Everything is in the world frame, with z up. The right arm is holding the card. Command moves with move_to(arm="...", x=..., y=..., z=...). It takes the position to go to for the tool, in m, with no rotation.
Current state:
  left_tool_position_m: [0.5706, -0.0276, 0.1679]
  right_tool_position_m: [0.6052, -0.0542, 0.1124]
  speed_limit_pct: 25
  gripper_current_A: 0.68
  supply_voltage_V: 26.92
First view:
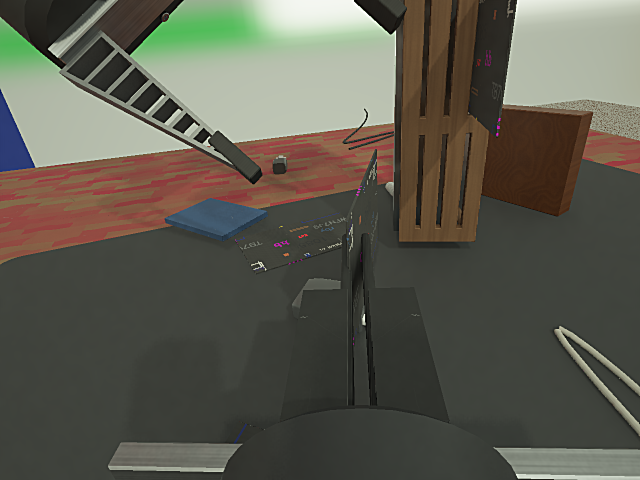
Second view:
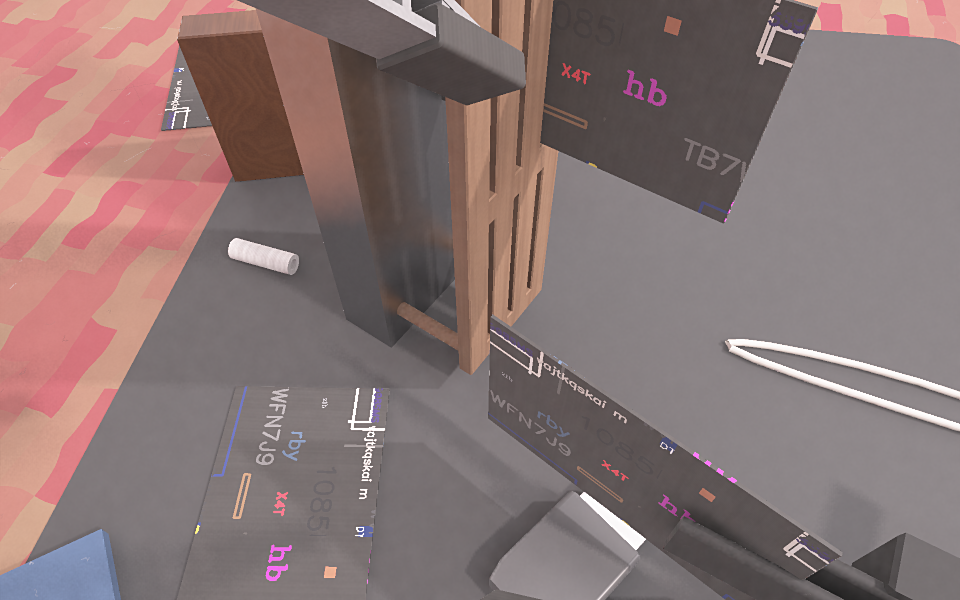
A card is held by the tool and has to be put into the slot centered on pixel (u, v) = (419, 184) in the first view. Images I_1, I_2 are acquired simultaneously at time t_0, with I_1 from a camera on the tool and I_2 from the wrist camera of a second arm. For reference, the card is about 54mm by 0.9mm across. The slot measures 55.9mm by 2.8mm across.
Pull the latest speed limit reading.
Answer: 25%

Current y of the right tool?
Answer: -0.0542 m

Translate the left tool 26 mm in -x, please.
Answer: move_to(arm="left", x=0.5446, y=-0.0276, z=0.1679)
